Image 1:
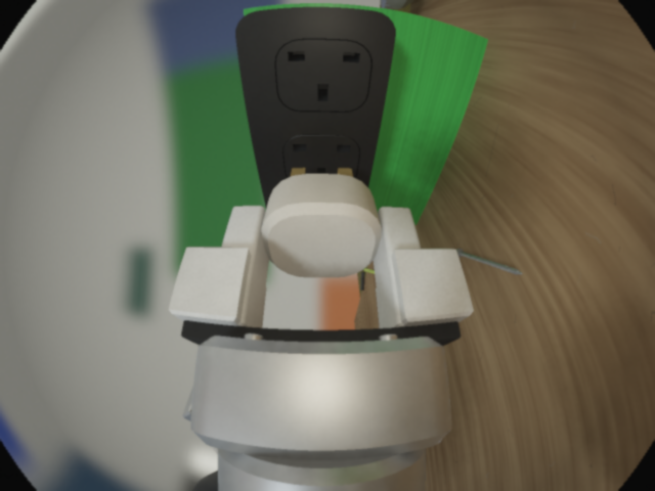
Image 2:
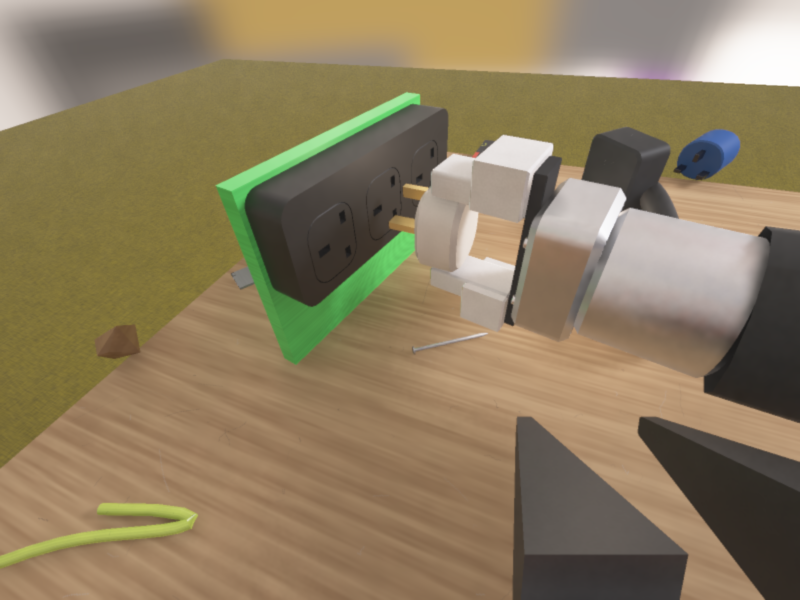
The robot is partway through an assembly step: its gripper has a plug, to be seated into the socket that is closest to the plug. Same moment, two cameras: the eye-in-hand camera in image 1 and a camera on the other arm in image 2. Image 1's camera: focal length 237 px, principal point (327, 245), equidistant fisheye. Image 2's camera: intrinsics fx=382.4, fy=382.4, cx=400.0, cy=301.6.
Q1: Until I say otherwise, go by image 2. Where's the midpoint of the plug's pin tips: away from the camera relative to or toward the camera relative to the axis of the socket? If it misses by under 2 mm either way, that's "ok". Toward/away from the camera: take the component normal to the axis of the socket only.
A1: Toward

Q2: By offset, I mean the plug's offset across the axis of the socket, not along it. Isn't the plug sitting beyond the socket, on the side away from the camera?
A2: No

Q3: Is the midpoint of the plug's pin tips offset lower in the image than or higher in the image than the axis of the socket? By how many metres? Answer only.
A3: Lower, 0.0036 m

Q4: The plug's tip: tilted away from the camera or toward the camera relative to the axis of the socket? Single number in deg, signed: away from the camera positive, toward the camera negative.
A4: -6

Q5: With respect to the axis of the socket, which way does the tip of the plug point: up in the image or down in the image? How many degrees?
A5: Down, 4°

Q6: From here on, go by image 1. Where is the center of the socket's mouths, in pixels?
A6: (321, 163)

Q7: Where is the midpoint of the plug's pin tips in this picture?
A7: (321, 187)

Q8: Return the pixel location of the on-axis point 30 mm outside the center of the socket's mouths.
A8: (320, 202)

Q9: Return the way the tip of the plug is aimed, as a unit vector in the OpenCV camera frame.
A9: [-0.02, -0.75, 0.67]

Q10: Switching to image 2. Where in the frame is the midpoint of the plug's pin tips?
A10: (397, 215)

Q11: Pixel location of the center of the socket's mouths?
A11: (385, 204)

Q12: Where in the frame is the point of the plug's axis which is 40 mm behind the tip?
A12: (463, 229)

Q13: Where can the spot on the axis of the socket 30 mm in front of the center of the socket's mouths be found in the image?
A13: (428, 217)

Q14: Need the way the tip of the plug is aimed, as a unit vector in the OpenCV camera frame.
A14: [-0.90, -0.27, 0.34]

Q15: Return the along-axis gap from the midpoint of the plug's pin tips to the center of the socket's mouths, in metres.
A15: 0.0129 m

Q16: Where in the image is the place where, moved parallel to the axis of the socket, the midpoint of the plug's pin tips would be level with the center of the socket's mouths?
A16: (379, 209)

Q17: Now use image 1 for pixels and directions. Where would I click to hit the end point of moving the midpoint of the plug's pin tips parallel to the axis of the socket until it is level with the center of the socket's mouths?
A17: (321, 171)

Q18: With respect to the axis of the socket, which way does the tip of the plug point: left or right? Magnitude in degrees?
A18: 0°
